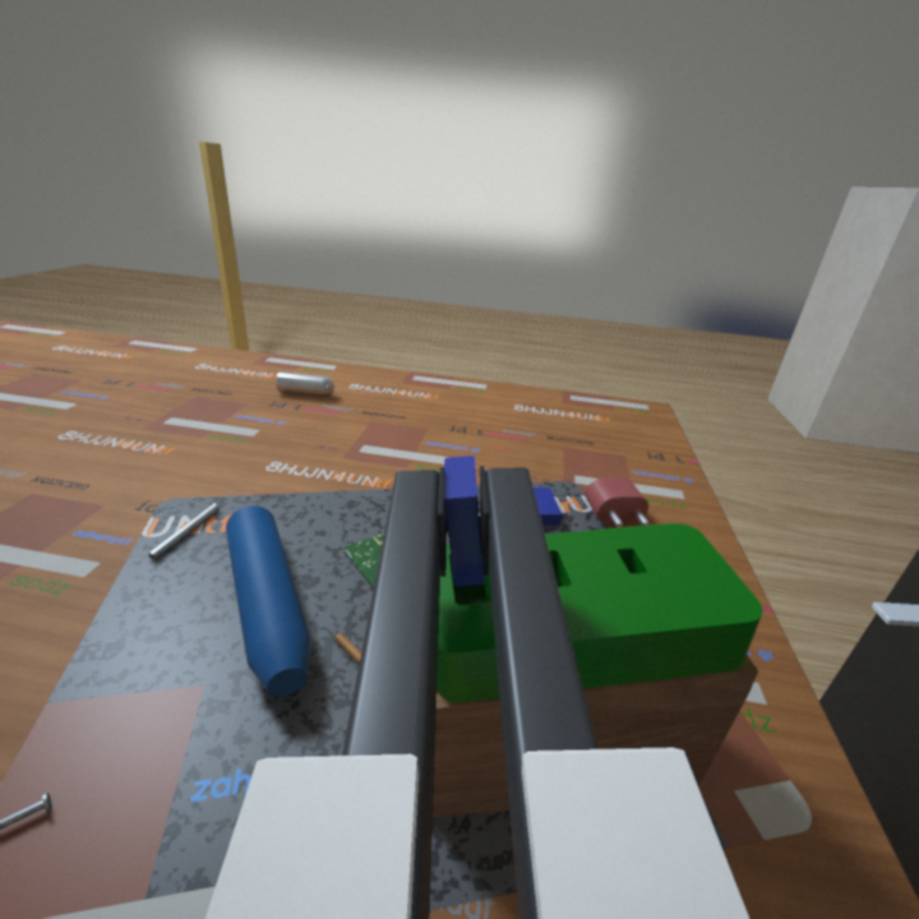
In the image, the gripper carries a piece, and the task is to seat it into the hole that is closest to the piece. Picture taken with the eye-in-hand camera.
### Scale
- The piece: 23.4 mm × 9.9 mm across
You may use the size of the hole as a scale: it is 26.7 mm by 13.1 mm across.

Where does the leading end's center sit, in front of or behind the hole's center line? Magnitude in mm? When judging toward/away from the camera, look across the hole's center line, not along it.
0.0 mm

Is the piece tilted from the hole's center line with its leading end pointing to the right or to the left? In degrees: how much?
3° right

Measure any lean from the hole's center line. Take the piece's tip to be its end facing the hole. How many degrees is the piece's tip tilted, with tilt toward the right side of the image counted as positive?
3°

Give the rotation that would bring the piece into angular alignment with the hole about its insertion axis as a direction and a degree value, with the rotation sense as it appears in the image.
anticlockwise 6 deg

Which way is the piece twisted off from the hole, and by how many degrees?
Clockwise, 6°

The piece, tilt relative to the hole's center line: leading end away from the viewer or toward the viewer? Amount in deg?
0°

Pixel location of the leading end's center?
(468, 560)

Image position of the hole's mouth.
(470, 575)

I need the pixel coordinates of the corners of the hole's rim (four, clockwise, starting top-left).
(448, 552), (483, 549), (495, 602), (455, 606)

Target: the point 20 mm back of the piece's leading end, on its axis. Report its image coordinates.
(463, 513)

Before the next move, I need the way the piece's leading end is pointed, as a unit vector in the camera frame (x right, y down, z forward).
[0.09, 0.86, 0.50]

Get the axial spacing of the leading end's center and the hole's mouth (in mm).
7.0

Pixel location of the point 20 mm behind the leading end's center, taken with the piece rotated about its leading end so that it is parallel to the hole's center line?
(467, 512)

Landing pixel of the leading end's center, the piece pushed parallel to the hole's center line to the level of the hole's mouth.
(468, 575)
